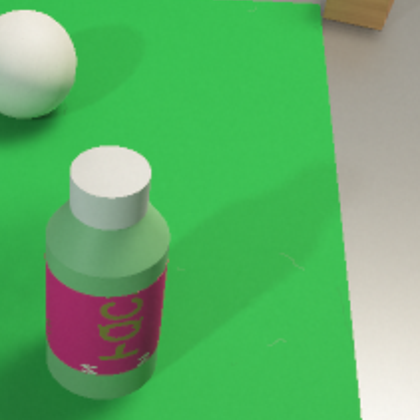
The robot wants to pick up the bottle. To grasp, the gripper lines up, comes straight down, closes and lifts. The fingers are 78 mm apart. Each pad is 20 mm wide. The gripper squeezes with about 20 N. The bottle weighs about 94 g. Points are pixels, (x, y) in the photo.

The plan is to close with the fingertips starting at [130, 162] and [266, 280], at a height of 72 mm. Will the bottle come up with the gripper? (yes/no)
no
